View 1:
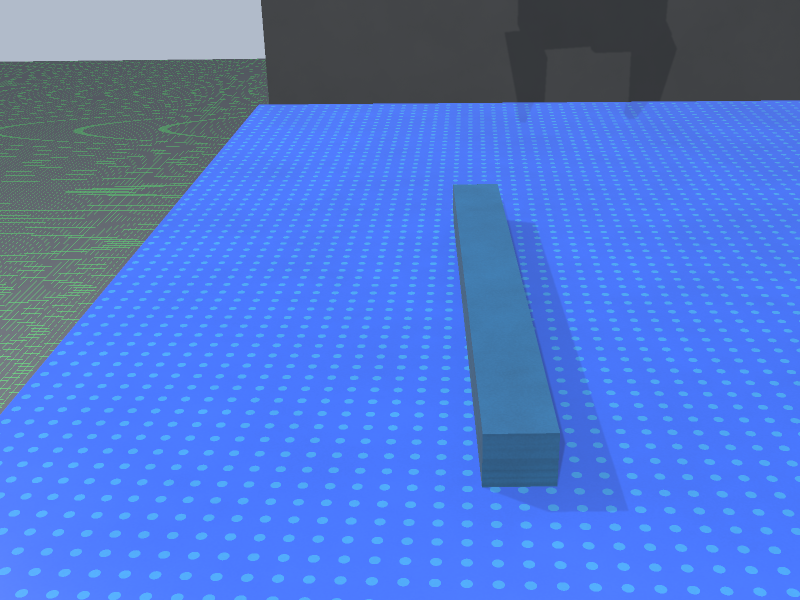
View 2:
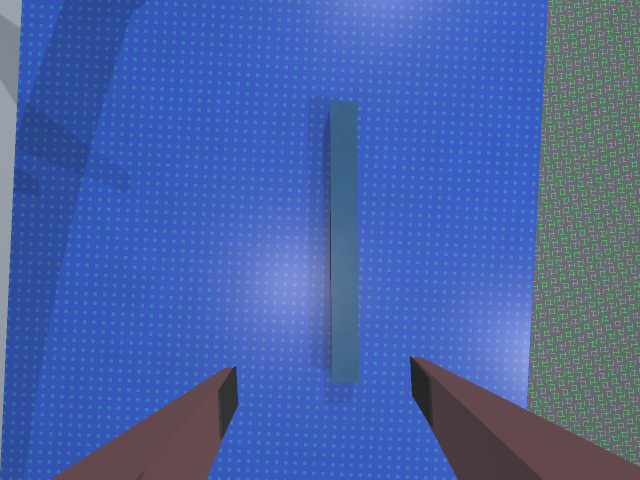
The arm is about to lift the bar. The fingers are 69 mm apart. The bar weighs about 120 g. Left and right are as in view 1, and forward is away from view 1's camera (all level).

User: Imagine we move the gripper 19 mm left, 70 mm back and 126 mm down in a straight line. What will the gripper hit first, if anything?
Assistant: Nothing
